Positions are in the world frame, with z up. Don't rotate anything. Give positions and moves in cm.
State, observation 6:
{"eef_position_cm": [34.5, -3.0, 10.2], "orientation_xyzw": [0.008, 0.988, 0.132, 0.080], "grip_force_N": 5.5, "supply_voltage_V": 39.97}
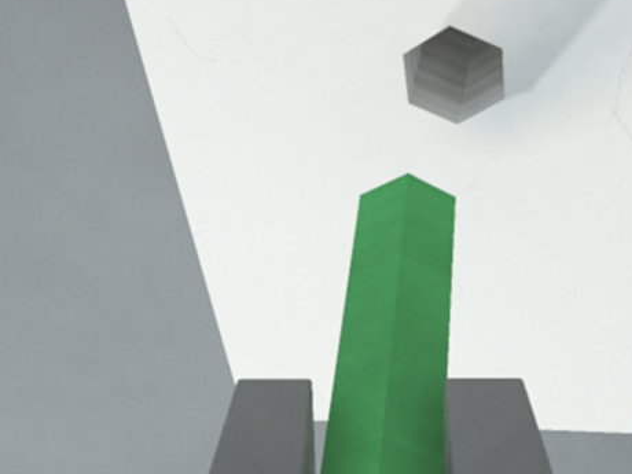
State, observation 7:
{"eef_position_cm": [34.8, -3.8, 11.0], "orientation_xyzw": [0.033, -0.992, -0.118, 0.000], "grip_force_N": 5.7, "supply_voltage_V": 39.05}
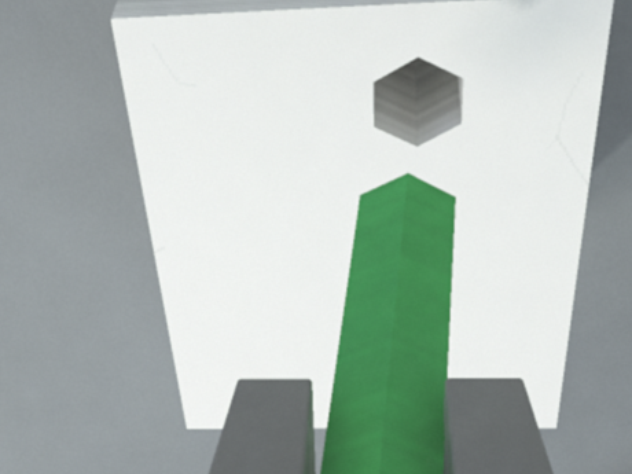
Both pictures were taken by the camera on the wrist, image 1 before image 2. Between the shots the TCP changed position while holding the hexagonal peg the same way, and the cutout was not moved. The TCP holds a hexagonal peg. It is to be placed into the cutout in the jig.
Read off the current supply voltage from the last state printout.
39.05 V
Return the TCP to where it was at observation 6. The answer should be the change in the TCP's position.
[-0.3, 0.8, -0.8]
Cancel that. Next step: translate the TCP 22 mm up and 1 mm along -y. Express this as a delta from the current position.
[0.0, -0.1, 2.2]
